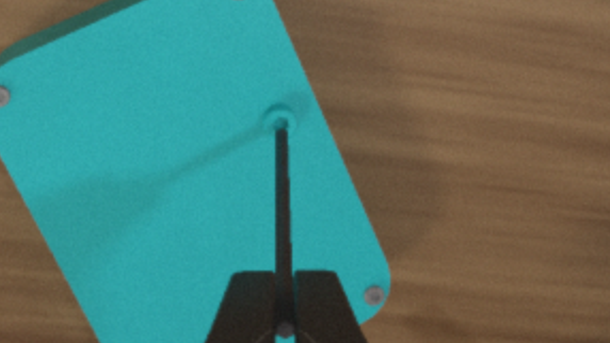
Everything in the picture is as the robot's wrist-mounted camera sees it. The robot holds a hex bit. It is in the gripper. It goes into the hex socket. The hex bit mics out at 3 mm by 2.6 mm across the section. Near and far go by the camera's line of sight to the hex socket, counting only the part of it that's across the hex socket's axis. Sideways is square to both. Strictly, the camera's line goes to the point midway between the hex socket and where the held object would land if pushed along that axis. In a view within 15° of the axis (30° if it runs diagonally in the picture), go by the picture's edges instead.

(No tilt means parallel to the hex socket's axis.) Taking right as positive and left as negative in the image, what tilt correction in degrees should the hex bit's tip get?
-9°
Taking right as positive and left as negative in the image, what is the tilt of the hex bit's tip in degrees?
9°
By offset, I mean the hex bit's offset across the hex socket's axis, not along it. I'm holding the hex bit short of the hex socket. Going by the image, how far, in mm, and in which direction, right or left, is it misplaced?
0.8 mm, left
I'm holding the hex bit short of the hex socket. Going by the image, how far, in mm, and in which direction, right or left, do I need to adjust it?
0.8 mm, right
